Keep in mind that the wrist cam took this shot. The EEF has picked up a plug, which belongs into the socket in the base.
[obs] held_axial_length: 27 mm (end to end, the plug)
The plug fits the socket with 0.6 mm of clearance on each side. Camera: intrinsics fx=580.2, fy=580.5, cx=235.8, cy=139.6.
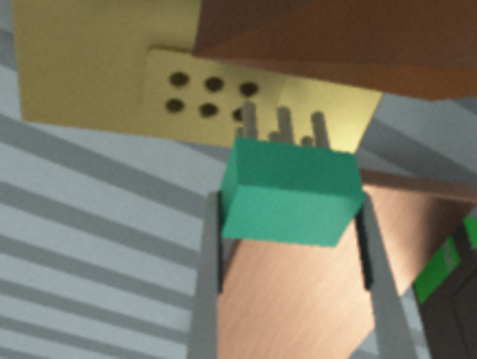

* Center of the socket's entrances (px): (211, 98)
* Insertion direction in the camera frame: [-0.02, -0.71, 0.71]
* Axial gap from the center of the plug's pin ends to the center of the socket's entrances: 6 mm
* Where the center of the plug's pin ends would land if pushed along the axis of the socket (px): (276, 107)
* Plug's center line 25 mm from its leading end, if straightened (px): (287, 210)

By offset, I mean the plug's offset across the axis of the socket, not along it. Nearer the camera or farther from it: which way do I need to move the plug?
Nearer the camera.

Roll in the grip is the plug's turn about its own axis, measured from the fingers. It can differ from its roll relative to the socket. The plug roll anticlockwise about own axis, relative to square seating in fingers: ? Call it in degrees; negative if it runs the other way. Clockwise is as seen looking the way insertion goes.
-12
